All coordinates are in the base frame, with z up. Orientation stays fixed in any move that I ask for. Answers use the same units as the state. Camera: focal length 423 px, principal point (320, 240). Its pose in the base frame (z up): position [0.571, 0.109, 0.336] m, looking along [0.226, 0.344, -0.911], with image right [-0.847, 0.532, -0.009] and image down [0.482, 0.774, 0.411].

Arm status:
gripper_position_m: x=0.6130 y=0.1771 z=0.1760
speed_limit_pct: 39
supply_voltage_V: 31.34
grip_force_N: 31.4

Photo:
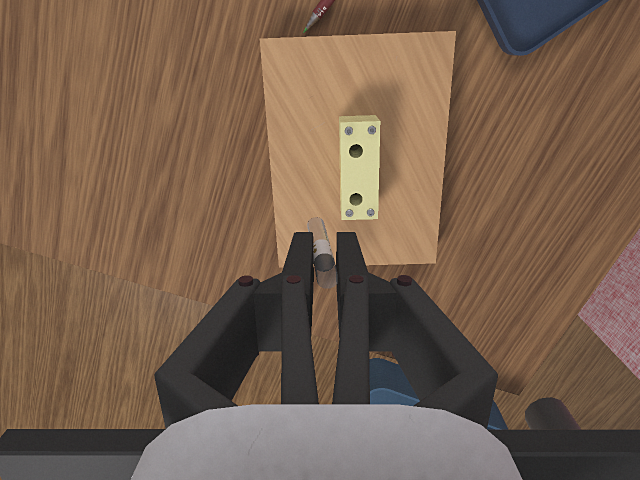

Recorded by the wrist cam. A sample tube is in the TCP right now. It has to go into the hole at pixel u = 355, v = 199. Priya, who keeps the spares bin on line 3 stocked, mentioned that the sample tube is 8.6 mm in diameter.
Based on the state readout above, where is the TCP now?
x=0.6130 y=0.1771 z=0.1760
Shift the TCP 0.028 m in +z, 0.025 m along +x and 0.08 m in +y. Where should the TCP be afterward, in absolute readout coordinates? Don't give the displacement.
x=0.6380 y=0.2571 z=0.2040
